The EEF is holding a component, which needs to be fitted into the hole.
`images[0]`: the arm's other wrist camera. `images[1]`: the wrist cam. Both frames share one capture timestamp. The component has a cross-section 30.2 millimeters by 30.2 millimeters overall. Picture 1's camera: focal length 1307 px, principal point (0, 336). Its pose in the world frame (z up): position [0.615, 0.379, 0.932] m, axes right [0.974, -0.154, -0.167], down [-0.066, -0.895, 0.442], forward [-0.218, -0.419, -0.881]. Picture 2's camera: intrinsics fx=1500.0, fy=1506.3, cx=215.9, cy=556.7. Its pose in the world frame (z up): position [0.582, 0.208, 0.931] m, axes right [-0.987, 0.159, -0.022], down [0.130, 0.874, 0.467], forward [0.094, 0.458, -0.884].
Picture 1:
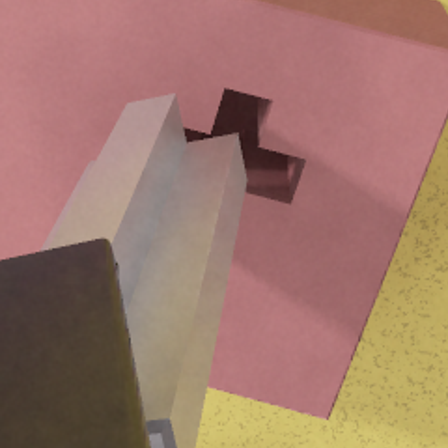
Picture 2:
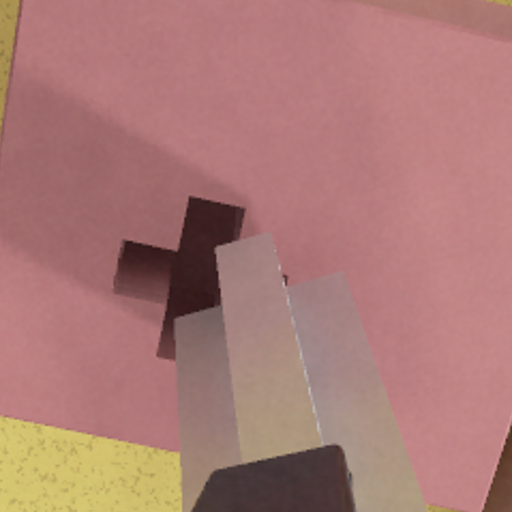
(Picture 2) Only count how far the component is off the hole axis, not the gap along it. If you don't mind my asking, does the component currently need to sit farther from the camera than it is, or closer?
closer

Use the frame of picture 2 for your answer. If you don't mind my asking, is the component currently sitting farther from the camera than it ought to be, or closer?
farther

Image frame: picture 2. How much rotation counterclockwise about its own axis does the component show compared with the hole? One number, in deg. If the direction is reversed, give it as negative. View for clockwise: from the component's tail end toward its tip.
+28

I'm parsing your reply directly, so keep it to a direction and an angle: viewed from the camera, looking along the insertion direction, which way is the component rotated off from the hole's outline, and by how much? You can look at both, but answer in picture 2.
counterclockwise 28°

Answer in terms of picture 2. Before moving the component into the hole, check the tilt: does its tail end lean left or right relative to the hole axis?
Right

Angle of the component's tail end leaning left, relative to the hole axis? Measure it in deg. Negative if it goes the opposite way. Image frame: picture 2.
-4

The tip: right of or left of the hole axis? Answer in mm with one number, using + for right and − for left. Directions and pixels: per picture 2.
+11.8

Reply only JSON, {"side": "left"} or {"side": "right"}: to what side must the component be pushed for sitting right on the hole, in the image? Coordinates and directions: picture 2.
{"side": "left"}

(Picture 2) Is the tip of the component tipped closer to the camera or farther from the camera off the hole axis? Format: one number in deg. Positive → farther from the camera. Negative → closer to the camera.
-1
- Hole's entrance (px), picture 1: (227, 163)
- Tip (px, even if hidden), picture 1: (168, 168)
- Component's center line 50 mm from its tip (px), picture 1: (134, 259)
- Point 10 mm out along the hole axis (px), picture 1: (226, 179)
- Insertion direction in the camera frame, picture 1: [0.17, -0.44, 0.88]
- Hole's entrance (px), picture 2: (199, 284)
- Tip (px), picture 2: (265, 318)
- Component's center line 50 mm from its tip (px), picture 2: (288, 437)
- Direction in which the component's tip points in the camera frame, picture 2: [-0.04, -0.49, 0.87]
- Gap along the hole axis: 11.9 mm
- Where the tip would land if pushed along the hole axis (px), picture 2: (264, 296)
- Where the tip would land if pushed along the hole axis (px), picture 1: (171, 150)
